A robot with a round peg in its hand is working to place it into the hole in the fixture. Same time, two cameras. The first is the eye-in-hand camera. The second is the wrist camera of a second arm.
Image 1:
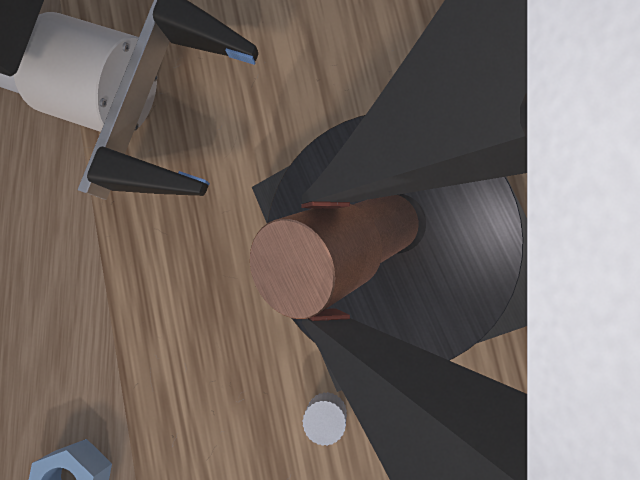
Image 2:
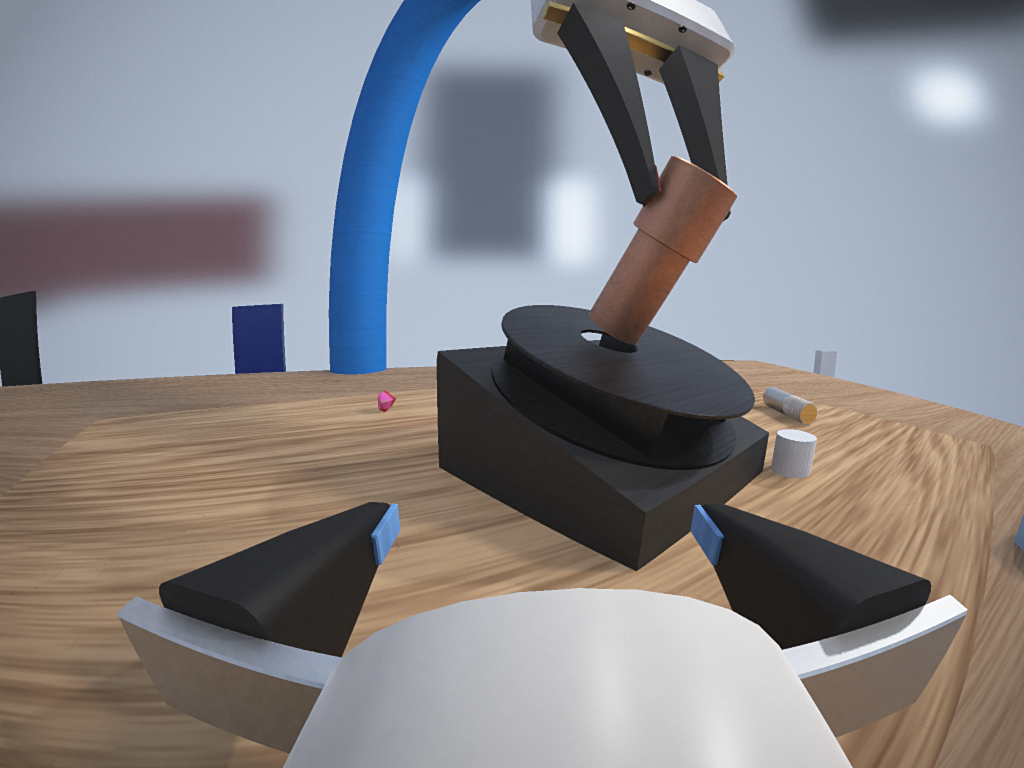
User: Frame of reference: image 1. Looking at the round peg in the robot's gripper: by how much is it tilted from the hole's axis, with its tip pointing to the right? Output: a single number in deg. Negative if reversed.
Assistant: +11
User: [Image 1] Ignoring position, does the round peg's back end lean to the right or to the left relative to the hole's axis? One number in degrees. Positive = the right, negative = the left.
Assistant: -11
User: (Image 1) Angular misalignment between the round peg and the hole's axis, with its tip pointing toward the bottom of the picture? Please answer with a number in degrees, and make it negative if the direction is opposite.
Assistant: -11
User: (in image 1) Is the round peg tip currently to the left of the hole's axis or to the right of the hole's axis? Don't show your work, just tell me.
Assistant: Left
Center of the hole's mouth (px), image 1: (395, 223)
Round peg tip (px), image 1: (390, 222)
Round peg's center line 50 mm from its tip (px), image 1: (336, 247)
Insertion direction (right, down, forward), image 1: [0.37, -0.02, 0.93]
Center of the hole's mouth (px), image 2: (609, 340)
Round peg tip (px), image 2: (613, 327)
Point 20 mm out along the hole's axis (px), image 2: (621, 300)
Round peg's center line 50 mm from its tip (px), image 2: (670, 234)
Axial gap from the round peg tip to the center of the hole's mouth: 7.0 mm
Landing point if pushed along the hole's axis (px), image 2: (609, 341)
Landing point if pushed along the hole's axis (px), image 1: (393, 222)
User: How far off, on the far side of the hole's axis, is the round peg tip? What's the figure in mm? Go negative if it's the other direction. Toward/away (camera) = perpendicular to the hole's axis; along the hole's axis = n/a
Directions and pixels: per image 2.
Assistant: -1.0
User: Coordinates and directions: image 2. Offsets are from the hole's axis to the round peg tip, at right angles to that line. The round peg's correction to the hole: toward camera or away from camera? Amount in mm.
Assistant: Away from camera, 1.0 mm.
